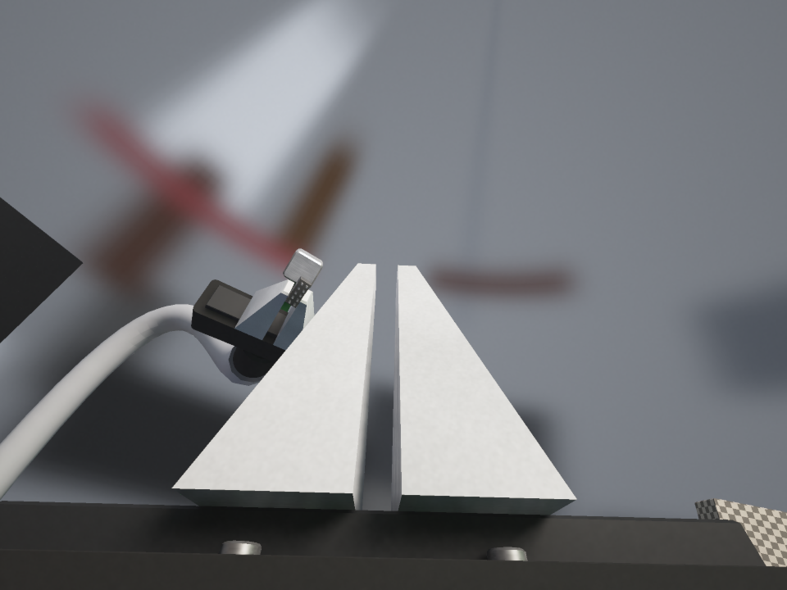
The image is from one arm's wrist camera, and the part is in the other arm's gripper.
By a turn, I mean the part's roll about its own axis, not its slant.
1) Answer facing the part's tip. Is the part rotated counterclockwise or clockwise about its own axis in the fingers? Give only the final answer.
Clockwise
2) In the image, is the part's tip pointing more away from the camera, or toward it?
Toward
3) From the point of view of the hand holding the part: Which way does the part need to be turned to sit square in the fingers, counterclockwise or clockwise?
Clockwise
